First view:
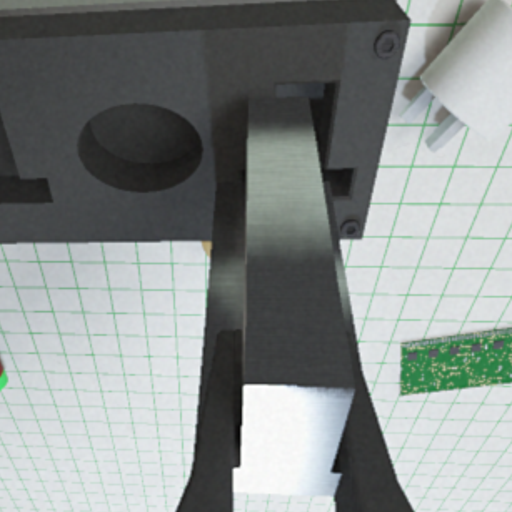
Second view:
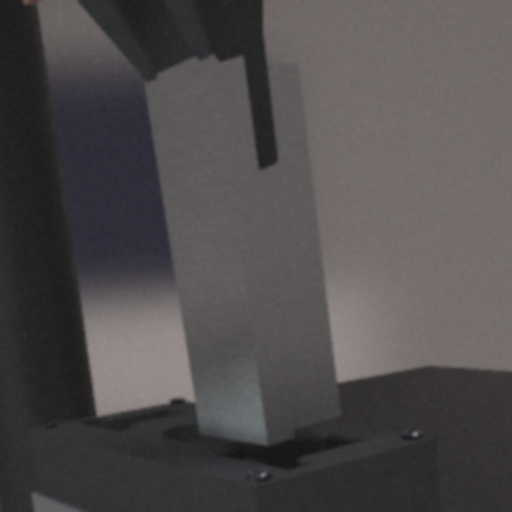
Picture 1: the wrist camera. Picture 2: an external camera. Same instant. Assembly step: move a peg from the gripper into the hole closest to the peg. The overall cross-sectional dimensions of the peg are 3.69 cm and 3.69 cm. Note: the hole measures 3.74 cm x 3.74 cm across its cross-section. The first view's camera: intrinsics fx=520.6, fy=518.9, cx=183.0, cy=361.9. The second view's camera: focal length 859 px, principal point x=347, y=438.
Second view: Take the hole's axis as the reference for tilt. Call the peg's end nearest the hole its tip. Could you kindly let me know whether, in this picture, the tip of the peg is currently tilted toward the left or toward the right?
The tip is tilted toward the right.
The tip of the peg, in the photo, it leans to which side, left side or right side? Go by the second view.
right
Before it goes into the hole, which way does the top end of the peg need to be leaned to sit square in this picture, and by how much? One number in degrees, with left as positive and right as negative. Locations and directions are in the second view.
-3°
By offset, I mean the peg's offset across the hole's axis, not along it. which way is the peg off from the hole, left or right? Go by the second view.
left
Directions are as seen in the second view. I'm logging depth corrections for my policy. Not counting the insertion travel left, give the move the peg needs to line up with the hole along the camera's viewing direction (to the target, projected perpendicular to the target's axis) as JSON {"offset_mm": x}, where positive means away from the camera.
{"offset_mm": -7}
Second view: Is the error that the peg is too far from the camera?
Yes
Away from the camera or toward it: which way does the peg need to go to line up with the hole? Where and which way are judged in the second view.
toward
